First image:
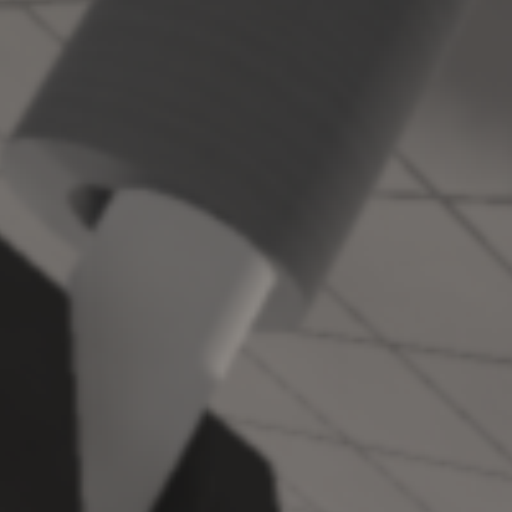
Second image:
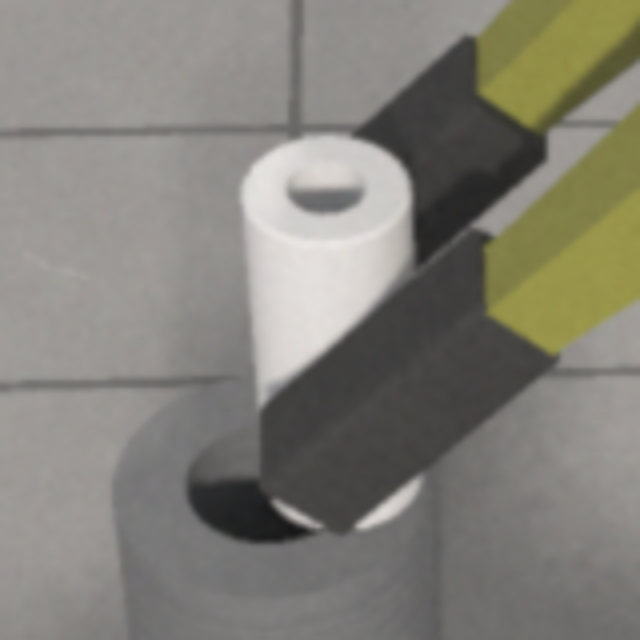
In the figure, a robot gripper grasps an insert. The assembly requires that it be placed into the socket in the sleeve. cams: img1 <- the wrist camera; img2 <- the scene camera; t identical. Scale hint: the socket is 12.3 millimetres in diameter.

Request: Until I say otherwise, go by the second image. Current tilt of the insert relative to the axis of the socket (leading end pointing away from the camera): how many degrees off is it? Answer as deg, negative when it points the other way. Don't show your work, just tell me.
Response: 0

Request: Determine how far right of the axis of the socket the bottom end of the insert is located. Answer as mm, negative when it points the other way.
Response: 5.2
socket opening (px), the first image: [149, 238]
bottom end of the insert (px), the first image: [192, 240]
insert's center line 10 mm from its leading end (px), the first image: [117, 374]
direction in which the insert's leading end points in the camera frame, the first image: [0.50, -0.82, 0.28]
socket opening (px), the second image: [271, 482]
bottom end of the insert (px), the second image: [343, 473]
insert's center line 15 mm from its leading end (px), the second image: [334, 322]
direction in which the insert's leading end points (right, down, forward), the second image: [-0.06, 0.70, 0.71]
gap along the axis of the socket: 0.1 mm
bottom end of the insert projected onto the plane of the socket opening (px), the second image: [343, 474]
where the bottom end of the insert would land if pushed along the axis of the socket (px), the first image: [193, 238]
